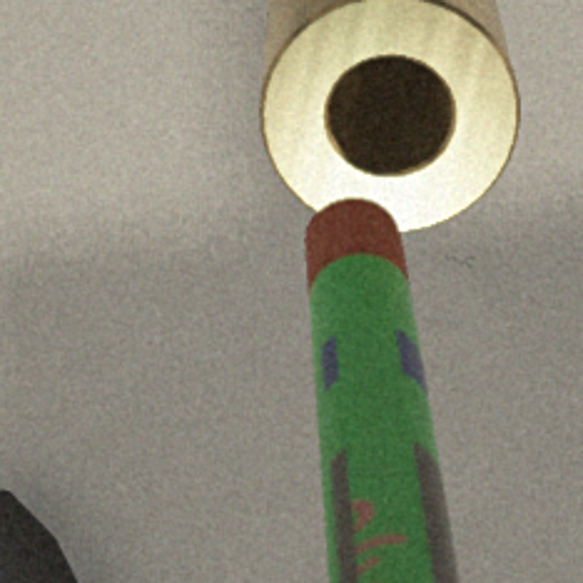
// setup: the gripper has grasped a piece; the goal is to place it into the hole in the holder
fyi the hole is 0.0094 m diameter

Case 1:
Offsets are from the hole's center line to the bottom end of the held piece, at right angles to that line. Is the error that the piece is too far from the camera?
Yes
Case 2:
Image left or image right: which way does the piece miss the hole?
Image left
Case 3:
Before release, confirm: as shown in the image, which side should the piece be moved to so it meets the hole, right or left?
Right
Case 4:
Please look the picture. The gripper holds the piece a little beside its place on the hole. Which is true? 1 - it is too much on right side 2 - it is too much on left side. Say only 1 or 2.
2
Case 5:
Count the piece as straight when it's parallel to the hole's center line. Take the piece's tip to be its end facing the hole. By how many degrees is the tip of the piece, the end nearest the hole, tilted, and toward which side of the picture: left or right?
2° to the left
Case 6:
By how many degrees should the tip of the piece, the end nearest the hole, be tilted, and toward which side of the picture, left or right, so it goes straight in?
2° to the right
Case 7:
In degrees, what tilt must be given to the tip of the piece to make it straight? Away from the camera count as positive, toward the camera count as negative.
+2°
